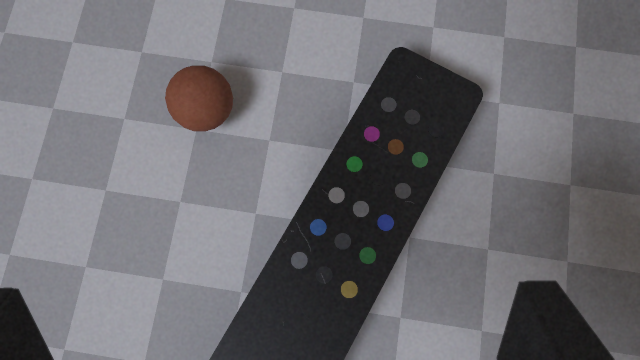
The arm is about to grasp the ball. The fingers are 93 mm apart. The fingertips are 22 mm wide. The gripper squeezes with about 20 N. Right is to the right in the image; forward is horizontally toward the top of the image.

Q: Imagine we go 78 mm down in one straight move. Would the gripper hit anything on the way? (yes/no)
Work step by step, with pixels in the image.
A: Path of the gripper's tip: (272, 324) to (294, 306)
Height above the table: 121 mm to 43 mm
Nothing is in the way.
Answer: no
